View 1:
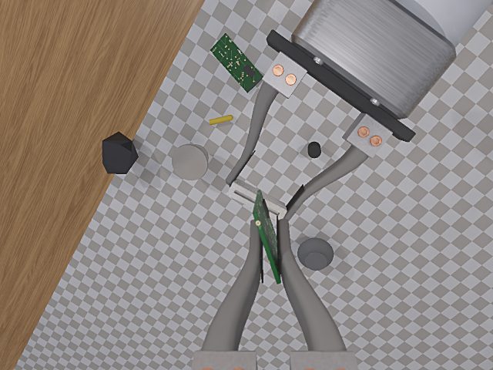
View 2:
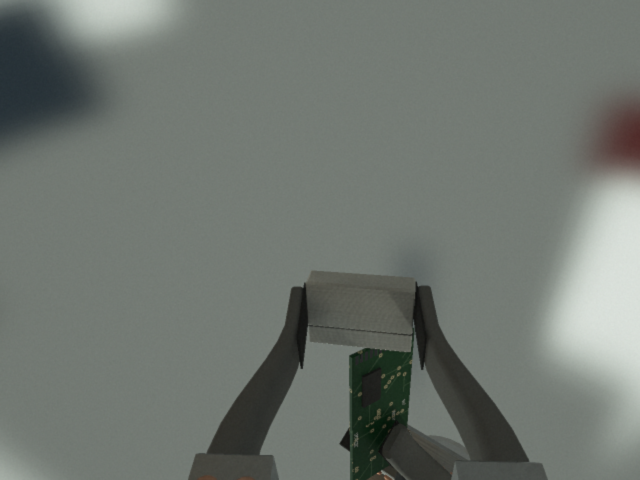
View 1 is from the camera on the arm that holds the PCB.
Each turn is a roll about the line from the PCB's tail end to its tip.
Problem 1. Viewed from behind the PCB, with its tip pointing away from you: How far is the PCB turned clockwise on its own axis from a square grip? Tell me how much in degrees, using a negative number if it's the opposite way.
-17
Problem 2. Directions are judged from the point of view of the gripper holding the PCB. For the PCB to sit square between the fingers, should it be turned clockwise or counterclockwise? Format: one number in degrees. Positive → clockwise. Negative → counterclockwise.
17
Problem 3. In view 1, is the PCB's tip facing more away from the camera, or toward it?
away
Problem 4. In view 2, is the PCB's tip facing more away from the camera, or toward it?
toward
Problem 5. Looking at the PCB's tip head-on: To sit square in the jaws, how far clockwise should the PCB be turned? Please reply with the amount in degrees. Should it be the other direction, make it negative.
-17
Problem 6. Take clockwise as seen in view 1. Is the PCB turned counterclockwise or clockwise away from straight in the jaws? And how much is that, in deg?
counterclockwise, 17°
